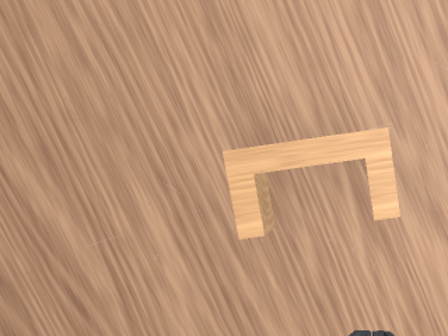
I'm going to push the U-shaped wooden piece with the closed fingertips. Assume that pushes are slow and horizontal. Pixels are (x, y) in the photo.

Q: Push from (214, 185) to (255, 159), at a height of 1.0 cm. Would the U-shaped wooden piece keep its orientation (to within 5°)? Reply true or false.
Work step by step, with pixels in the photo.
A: In the photo, it goes mostly right.
The center of mass is at (313, 170).
The push's line passes above the center of mass.
Pushing right, above the center of mass, turns it clockwise.
Answer: false
